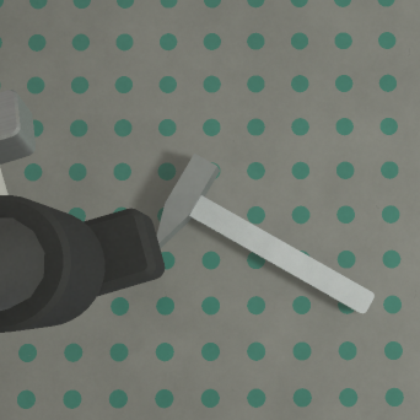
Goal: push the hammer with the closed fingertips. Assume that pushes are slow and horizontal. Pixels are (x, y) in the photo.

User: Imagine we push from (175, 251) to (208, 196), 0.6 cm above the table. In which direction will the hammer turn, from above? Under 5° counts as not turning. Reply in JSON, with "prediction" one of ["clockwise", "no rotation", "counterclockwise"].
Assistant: {"prediction": "counterclockwise"}
